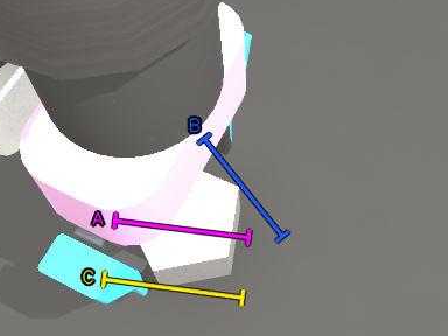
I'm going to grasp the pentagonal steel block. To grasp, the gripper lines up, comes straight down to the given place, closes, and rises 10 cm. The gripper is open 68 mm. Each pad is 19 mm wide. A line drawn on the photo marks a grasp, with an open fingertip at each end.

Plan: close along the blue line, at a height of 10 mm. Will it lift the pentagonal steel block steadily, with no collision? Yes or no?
No
